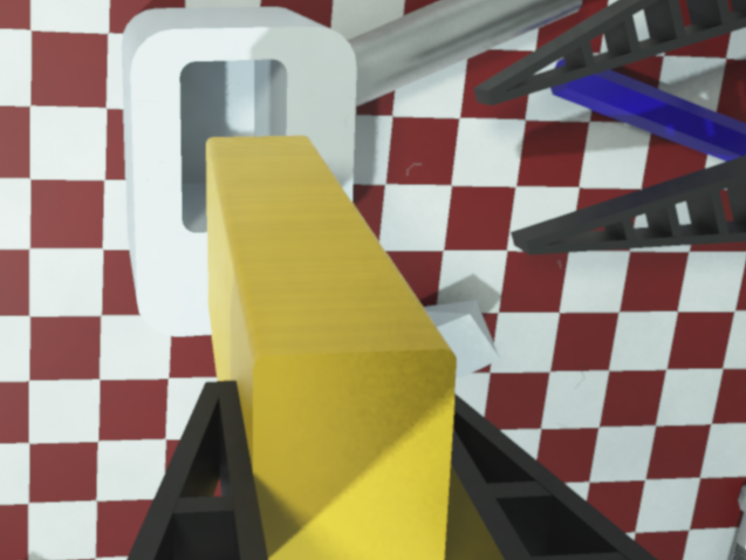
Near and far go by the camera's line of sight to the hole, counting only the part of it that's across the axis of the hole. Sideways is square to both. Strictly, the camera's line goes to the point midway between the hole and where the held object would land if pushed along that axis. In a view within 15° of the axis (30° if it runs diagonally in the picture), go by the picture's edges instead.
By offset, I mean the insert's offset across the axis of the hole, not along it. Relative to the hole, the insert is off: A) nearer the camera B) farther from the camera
B
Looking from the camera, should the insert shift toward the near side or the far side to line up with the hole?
Near side
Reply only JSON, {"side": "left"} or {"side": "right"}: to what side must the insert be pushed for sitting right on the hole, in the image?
{"side": "right"}
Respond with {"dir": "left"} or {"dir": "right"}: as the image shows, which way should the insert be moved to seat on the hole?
{"dir": "right"}
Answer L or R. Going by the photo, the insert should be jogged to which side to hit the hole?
R
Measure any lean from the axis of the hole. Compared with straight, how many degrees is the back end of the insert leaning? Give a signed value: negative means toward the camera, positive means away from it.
-2°
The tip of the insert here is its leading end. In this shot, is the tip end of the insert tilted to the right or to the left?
It's tilted to the right.
